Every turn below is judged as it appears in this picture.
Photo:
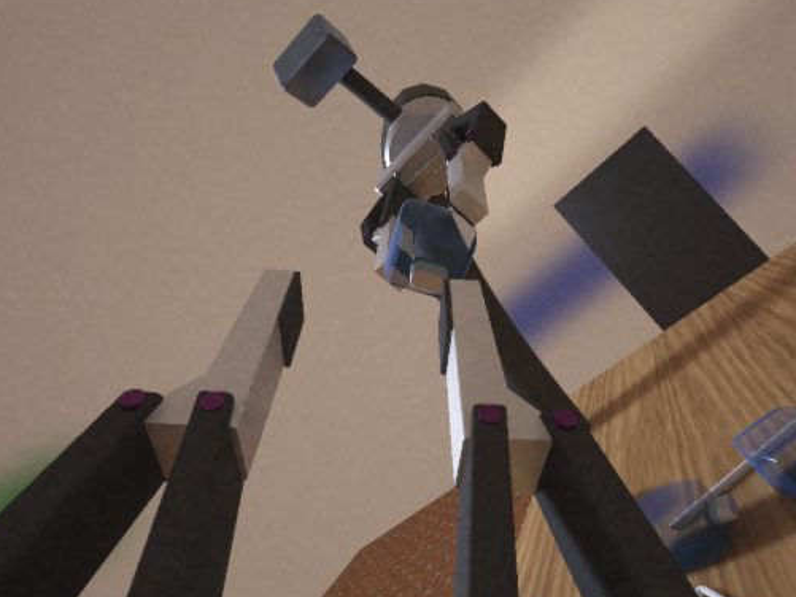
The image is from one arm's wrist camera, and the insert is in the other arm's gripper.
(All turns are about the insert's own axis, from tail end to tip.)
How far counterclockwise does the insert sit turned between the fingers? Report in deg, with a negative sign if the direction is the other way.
26
